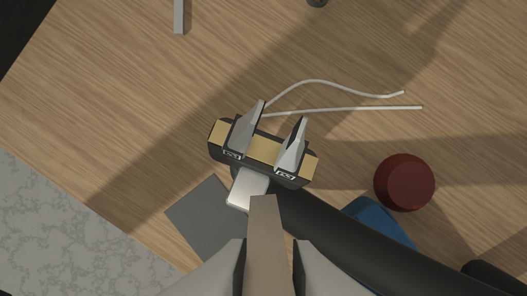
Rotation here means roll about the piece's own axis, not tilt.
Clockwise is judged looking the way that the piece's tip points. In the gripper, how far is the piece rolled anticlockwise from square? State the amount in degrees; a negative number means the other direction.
4.7
